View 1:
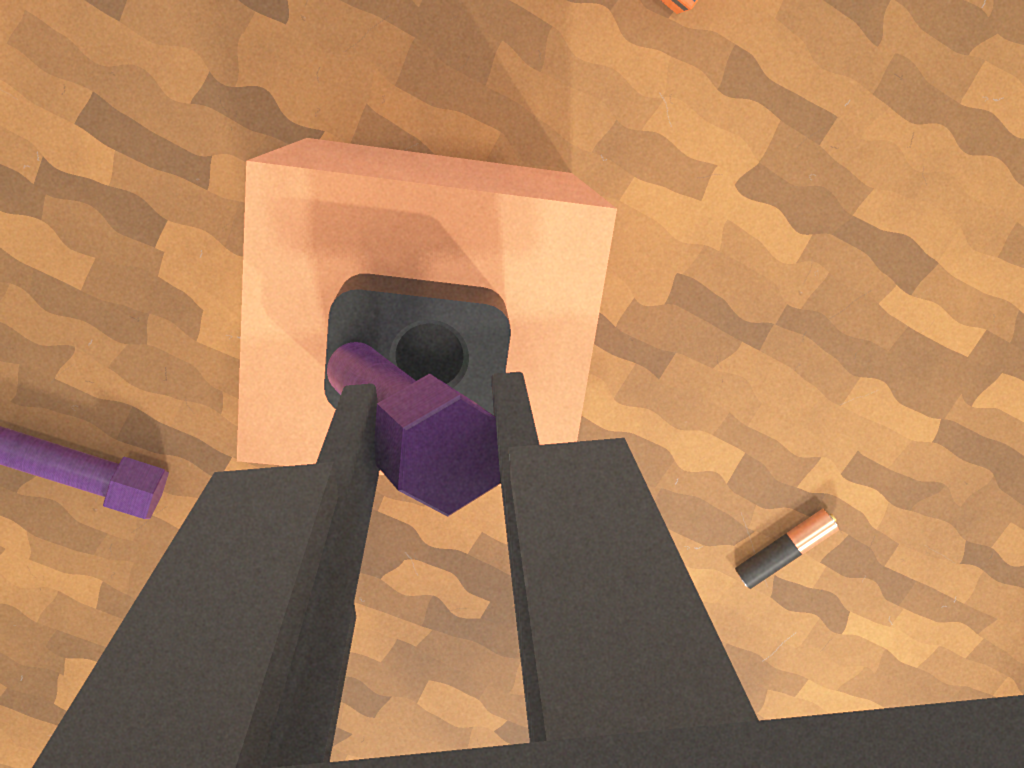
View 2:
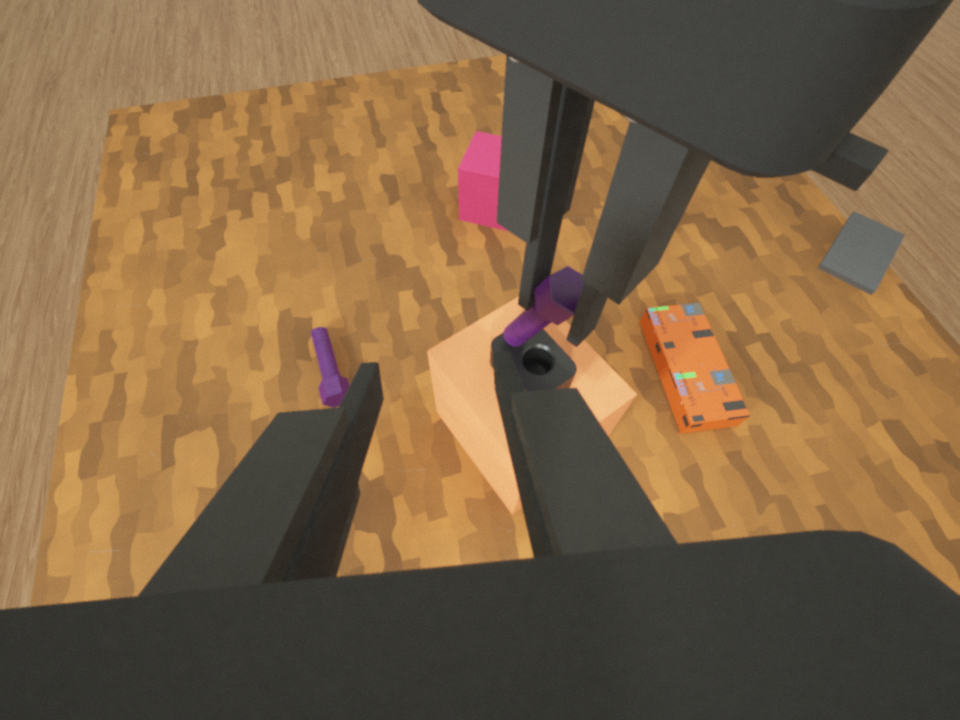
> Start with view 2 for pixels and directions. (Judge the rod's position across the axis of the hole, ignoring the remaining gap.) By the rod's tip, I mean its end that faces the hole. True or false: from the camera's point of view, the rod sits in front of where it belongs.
False
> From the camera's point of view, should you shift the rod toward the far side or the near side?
The near side
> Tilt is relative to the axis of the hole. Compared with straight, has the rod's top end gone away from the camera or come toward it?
Toward
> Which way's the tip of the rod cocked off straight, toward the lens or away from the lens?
Away
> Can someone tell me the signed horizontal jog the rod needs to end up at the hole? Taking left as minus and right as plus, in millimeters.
+15 mm
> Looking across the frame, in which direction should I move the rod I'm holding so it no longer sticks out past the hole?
To the right.
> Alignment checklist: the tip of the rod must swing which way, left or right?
right
